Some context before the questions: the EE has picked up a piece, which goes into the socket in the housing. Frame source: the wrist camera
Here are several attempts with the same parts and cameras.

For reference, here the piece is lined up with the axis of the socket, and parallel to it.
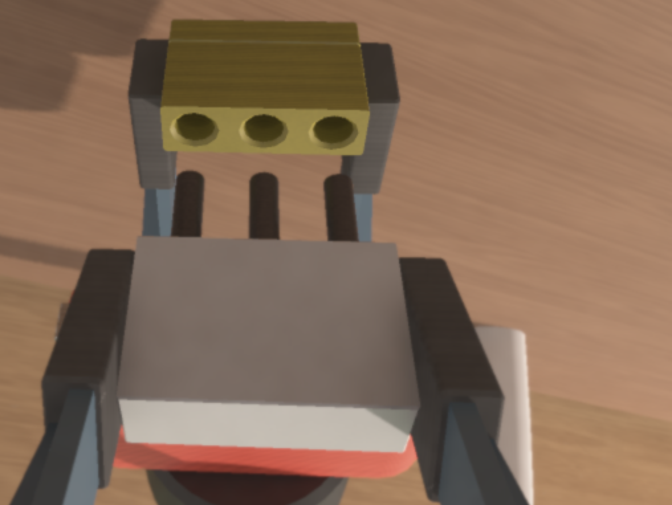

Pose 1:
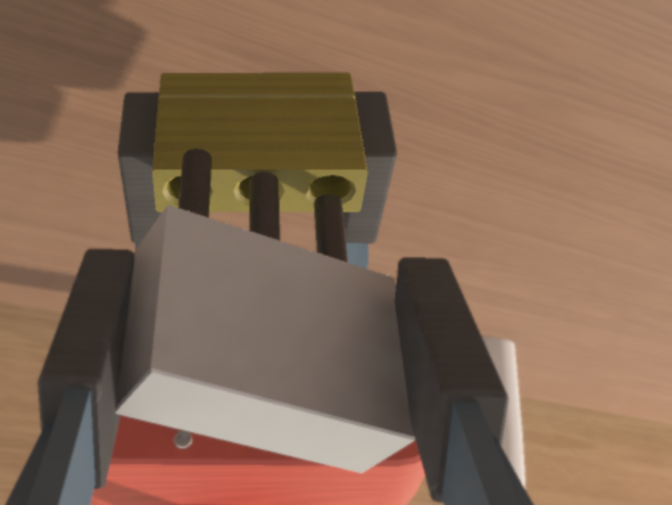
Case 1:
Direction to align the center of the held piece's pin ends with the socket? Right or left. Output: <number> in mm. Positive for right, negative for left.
-0.9
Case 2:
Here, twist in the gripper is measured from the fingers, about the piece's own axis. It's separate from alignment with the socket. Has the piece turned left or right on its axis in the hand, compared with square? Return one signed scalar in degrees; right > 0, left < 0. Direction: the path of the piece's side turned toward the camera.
26
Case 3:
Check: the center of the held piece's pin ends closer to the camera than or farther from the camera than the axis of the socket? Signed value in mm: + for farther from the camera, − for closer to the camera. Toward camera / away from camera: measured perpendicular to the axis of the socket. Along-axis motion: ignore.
-4.4
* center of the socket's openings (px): [258, 191]

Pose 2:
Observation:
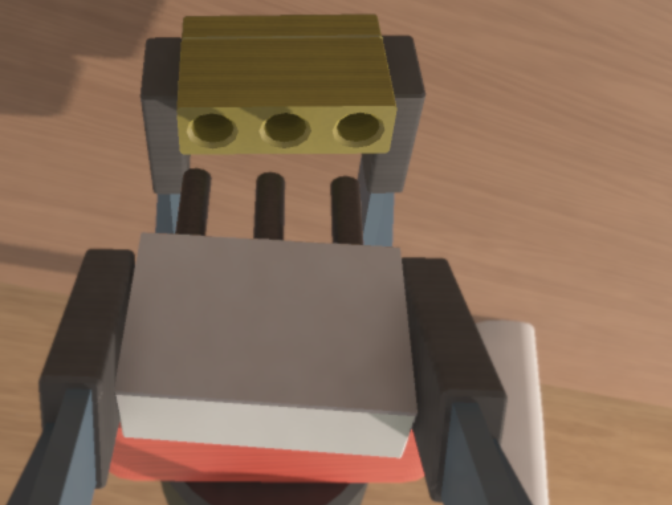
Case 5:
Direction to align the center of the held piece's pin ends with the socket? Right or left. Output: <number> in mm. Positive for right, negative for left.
2.8
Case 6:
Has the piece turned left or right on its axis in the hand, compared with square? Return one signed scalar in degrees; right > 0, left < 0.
0
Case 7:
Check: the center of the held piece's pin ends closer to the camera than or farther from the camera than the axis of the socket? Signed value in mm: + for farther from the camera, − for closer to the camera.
4.6
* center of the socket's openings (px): [285, 130]

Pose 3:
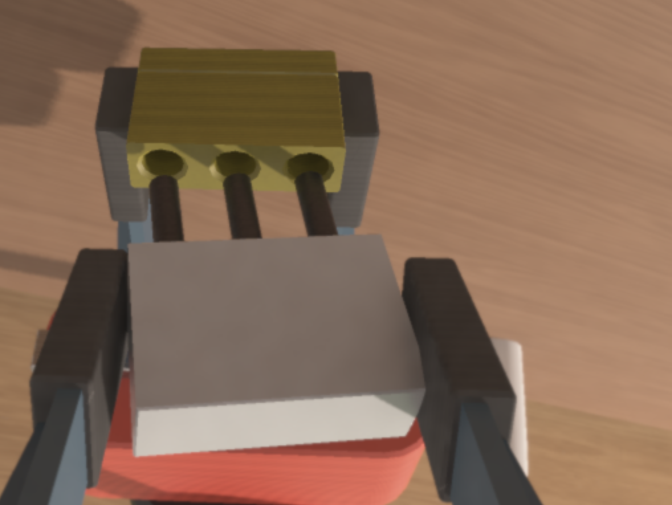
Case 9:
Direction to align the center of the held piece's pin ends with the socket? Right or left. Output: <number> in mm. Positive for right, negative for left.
-0.4
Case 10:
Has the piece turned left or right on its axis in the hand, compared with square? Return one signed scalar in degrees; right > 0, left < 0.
6
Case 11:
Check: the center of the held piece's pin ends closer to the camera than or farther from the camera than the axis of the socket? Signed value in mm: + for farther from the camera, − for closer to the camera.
0.8
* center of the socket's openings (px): [235, 168]

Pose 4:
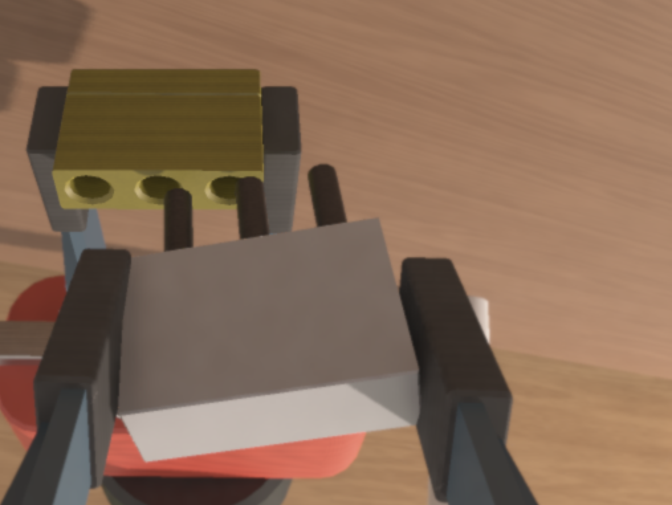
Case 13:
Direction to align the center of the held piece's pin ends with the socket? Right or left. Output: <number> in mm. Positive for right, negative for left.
-15.0
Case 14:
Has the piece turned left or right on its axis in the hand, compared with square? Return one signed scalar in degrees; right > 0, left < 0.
-11
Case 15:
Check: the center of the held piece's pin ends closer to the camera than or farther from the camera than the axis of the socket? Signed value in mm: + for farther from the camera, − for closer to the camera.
-5.2
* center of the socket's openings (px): [159, 190]

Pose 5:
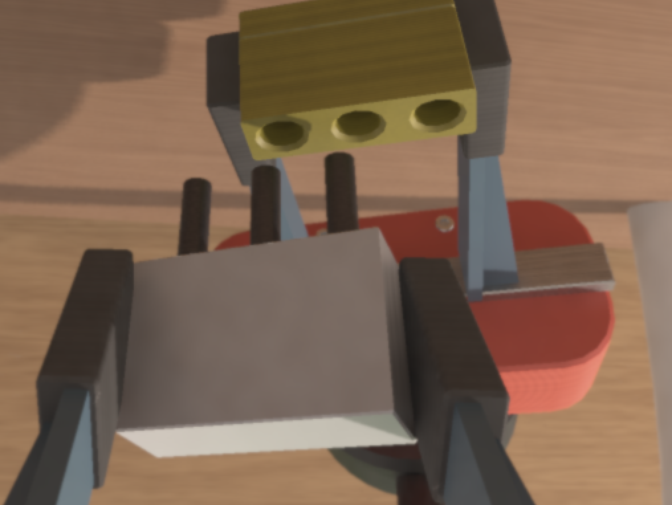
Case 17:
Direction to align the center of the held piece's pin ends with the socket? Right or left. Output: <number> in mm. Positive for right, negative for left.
15.0
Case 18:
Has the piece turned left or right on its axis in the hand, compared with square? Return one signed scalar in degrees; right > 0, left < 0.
-22
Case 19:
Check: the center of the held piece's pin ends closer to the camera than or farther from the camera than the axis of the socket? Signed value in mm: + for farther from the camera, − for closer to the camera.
6.0
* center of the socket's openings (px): [358, 126]

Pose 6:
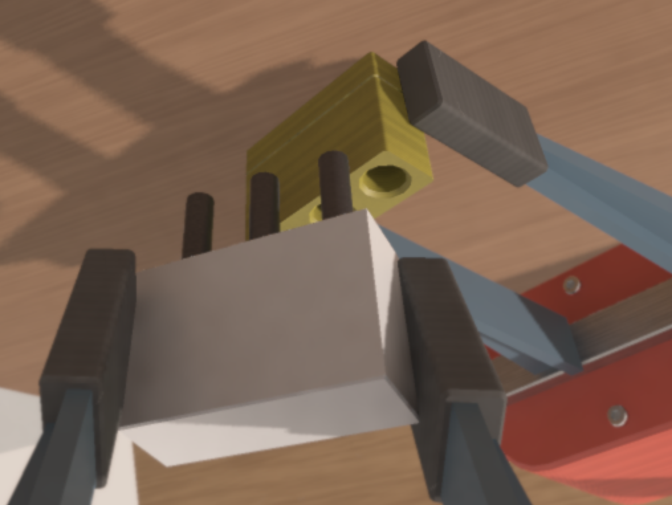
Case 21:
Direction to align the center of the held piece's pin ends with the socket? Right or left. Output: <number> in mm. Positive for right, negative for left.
11.2
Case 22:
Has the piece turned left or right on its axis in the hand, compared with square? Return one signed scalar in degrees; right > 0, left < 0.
-28
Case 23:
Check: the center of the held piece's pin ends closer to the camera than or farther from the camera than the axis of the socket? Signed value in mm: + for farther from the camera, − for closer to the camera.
-10.4
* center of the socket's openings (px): [333, 216]

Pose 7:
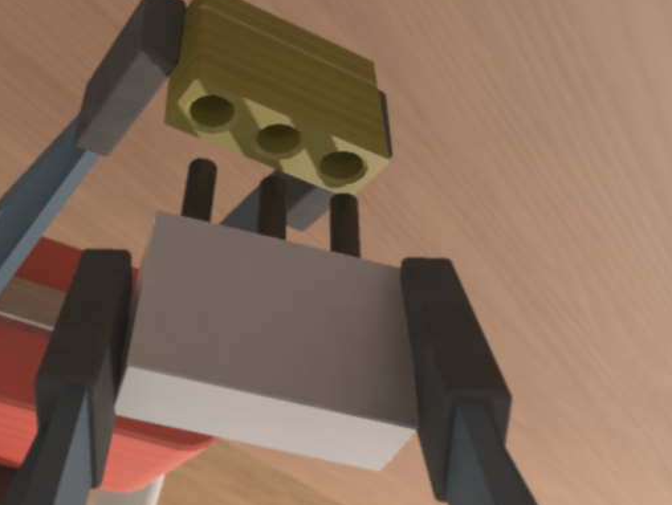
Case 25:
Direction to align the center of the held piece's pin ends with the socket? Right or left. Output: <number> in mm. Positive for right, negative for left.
0.9
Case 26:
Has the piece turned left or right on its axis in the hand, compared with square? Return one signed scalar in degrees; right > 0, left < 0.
14
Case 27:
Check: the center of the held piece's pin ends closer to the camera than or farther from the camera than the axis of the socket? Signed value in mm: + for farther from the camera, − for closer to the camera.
9.1
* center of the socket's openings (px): [278, 142]
